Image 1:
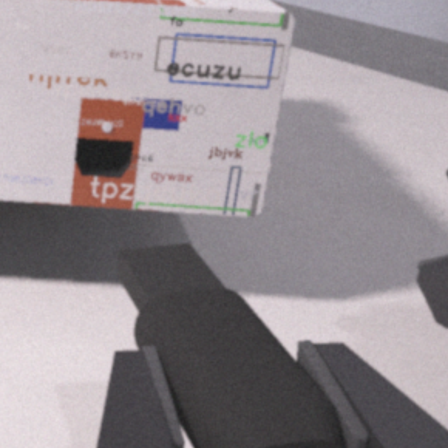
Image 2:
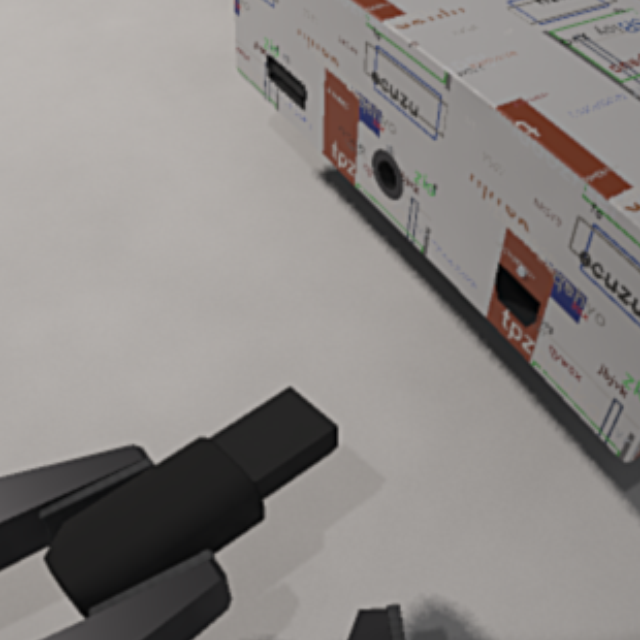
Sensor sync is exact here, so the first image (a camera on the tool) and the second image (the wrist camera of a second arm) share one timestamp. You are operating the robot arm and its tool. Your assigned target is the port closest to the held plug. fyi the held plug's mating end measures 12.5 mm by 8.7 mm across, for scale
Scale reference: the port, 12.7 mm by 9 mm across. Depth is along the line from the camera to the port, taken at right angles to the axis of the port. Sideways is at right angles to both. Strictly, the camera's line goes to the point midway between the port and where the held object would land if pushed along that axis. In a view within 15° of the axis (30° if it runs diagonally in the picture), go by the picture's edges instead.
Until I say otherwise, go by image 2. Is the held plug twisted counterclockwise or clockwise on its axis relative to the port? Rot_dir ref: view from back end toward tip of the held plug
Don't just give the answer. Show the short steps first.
Across its tip, its midline runs from (292, 402) to (339, 442)
Matched to the port, that would run from (292, 399) to (339, 444)
So it's rolled about 7° counterclockwise
Answer: counterclockwise
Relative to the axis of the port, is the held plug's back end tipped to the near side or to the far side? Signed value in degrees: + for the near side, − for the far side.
+5
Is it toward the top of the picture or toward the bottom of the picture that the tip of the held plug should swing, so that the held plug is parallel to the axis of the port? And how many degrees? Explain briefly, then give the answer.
Tip at (315, 421)
50 mm back along its center line: (69, 584)
If it were straight, that would be at (48, 551)
The difference has a component of 37.6 px toward the bottom of the picture
At about 6.36 px/mm, that's 37.6 / 6.36 = 5.9 mm
Its back end leans asin(5.9 / 50) = 7° that way, so its tip points toward the top of the picture
Answer: down, 7°
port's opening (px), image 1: (103, 158)
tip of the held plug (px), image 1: (153, 269)
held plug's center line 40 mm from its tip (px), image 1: (251, 412)
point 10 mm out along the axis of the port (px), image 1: (108, 174)
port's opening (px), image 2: (515, 298)
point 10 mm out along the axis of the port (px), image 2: (475, 317)
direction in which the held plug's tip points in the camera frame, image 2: [0.77, -0.48, 0.42]
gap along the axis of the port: 47.4 mm
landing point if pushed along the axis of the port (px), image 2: (523, 316)
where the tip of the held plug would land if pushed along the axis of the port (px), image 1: (116, 169)
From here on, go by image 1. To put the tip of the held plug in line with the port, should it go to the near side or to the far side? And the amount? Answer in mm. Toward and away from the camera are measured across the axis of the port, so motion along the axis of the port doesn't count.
near side, 3.4 mm
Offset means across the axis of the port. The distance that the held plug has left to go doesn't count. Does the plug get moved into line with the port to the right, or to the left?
left
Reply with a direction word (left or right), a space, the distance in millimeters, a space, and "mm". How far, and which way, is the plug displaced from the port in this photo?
right 2.0 mm
